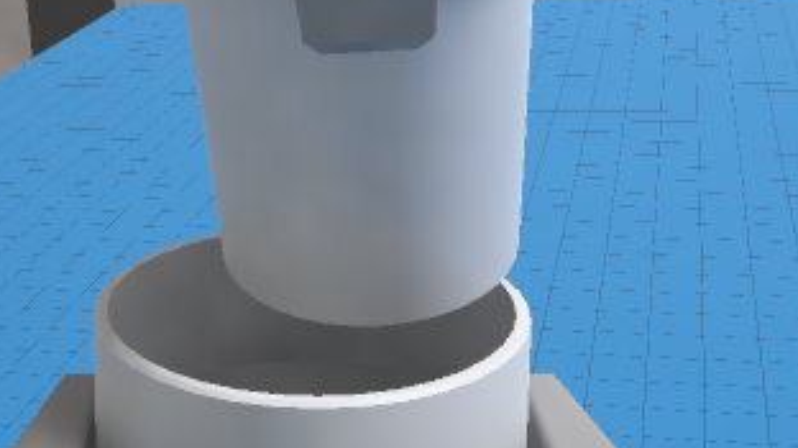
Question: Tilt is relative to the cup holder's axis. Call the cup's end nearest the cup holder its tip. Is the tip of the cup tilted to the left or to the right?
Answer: The tip is tilted to the right.
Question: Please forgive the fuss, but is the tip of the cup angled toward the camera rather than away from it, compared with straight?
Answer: No
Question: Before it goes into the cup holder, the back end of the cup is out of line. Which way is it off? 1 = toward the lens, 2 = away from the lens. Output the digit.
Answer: 1
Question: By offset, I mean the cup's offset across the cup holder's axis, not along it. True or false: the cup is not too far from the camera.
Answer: False
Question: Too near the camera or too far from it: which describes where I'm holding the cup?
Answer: Too far from it.
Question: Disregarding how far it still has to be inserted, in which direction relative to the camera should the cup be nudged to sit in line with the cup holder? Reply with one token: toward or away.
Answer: toward
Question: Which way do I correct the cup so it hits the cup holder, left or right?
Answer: left
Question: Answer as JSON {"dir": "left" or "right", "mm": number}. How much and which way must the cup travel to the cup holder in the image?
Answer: {"dir": "left", "mm": 5.5}
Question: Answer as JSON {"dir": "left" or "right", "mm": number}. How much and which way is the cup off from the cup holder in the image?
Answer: {"dir": "right", "mm": 5.5}
